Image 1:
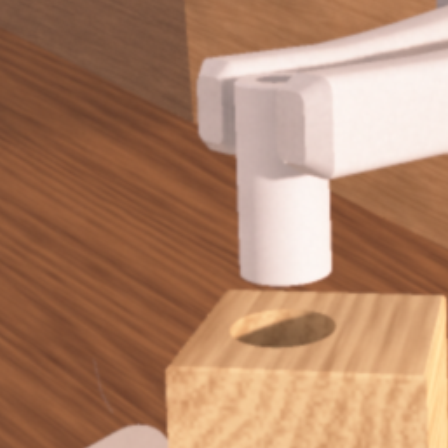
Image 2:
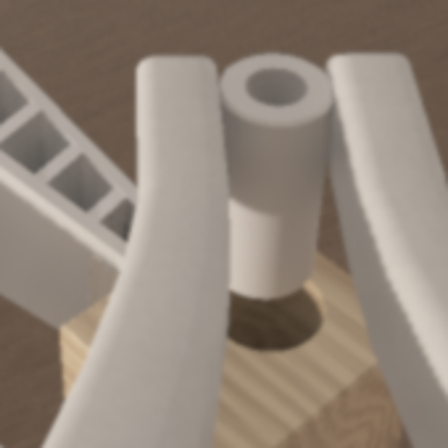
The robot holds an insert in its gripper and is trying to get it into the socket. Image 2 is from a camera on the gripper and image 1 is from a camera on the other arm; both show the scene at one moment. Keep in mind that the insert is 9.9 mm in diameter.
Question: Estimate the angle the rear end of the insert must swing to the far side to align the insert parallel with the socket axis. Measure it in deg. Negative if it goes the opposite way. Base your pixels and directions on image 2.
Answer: 0
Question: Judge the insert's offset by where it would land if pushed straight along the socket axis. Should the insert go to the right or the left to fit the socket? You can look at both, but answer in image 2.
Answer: It should go to the right.
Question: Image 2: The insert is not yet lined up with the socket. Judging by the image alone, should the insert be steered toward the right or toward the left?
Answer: Toward the right
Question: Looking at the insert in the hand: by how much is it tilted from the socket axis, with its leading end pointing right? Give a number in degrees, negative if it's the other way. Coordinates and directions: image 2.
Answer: 0
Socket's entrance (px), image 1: (283, 327)
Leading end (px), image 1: (285, 270)
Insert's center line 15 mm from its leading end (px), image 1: (281, 135)
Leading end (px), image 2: (261, 259)
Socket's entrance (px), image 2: (266, 306)
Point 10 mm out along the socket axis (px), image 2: (272, 235)
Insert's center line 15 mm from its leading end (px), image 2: (271, 142)
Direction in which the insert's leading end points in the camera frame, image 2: [0.00, 0.77, 0.63]
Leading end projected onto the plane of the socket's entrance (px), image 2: (258, 305)
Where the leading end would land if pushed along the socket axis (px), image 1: (287, 329)
